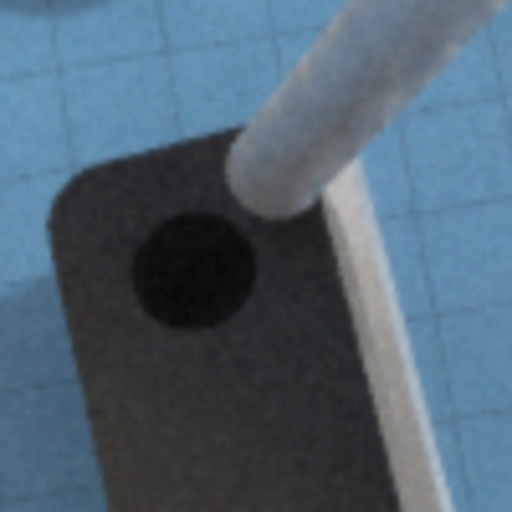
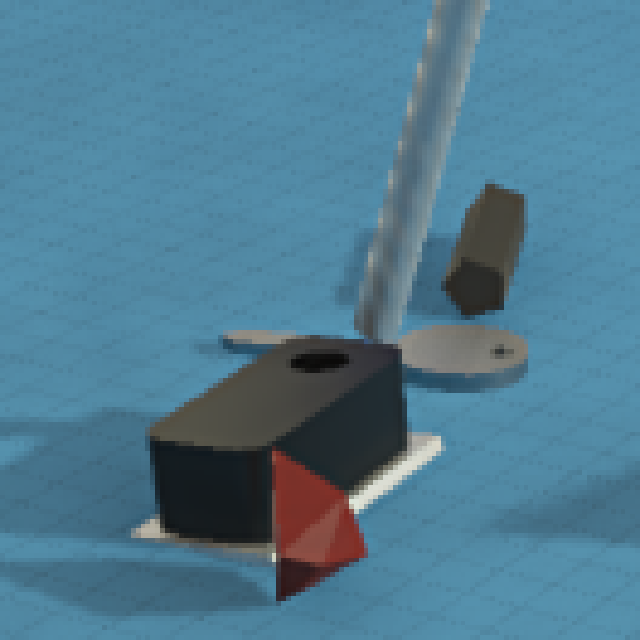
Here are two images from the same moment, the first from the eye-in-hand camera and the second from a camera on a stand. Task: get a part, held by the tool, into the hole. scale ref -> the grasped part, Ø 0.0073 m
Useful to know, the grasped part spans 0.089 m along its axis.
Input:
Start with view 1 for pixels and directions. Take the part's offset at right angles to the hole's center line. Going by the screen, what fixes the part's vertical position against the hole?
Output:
Bring it lower
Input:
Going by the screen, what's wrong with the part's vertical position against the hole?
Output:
It's high
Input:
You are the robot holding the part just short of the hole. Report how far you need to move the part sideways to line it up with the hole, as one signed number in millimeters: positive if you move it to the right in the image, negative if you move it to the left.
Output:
-6.9 mm
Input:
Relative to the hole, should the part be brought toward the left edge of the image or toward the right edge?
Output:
It should be brought toward the left edge.
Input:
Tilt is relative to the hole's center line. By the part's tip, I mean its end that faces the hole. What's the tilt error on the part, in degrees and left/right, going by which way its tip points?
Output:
26° left
